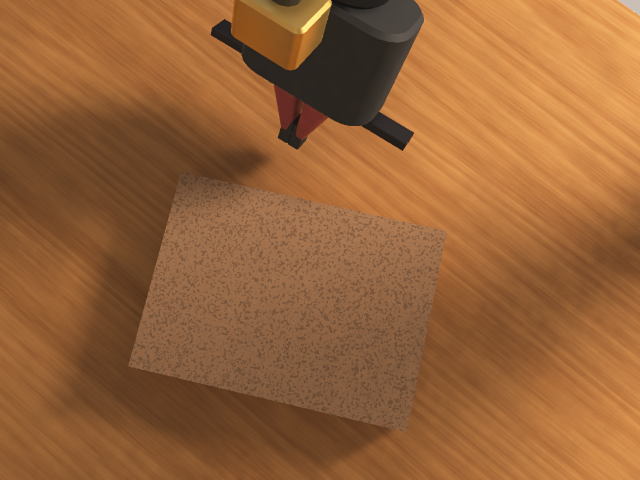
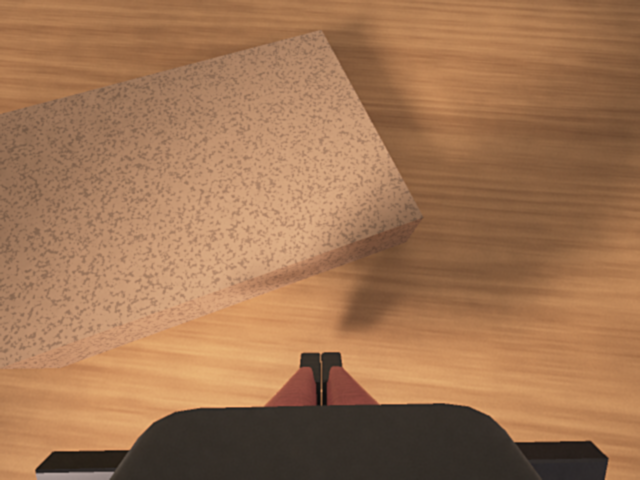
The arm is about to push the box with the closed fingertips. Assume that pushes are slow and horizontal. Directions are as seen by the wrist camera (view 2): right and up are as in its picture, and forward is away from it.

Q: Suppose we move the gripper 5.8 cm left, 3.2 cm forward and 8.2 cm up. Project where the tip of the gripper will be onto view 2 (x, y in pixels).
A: (201, 172)

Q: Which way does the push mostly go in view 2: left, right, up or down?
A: up

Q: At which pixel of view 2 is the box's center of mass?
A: (205, 179)

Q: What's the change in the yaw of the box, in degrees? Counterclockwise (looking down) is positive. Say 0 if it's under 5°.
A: 0

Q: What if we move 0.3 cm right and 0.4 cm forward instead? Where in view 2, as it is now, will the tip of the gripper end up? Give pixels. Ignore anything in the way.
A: (328, 362)

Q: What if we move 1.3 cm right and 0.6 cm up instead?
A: (354, 352)

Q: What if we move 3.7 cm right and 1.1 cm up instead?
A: (418, 337)
